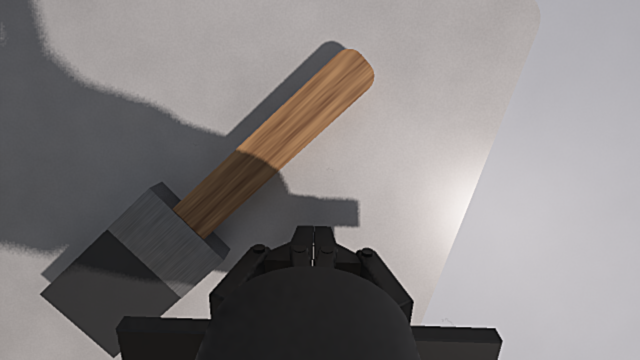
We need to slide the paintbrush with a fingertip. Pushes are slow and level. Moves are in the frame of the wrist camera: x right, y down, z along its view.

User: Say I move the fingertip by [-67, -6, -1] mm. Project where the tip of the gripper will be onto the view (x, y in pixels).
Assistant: [160, 226]

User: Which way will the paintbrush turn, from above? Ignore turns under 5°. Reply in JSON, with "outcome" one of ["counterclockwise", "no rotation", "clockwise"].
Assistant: {"outcome": "no rotation"}

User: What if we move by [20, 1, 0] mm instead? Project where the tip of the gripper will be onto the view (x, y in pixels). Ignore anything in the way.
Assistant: [358, 241]
